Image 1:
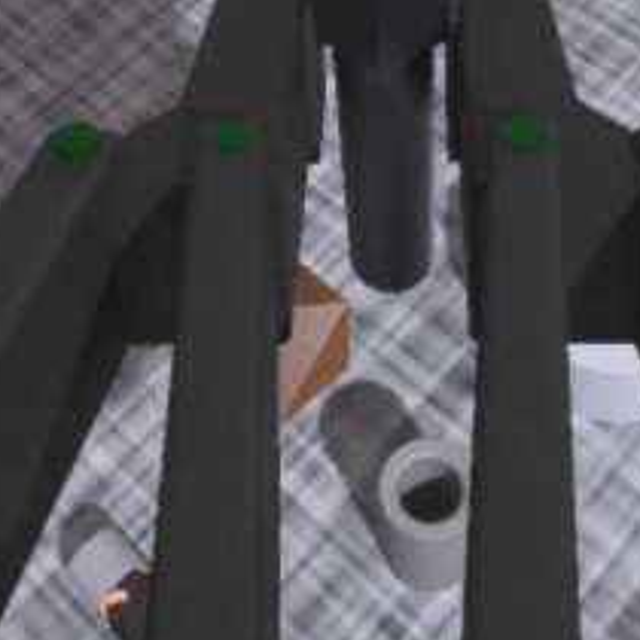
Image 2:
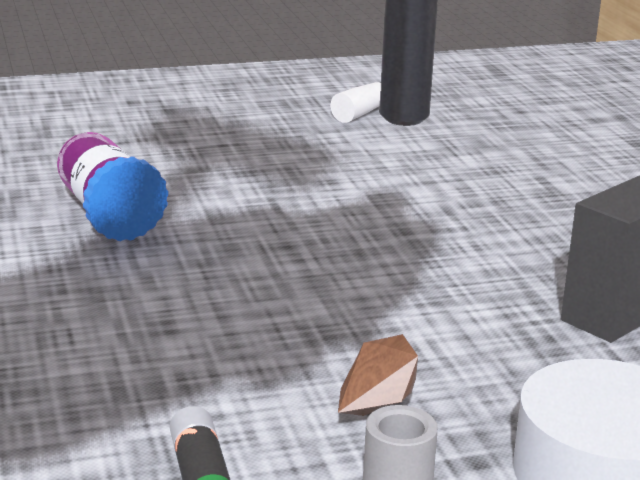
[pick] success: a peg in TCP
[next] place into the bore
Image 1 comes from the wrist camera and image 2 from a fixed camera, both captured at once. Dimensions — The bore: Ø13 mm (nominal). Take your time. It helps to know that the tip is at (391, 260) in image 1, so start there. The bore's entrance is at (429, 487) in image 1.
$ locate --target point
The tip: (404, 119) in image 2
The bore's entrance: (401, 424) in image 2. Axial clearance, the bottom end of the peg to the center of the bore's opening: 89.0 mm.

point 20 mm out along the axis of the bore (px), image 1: (429, 446)
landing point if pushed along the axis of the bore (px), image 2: (385, 416)
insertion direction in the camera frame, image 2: [-0.03, 0.90, 0.43]
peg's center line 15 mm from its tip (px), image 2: (407, 62)
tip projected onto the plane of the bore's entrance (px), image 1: (400, 485)
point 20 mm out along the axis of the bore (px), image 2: (406, 362)
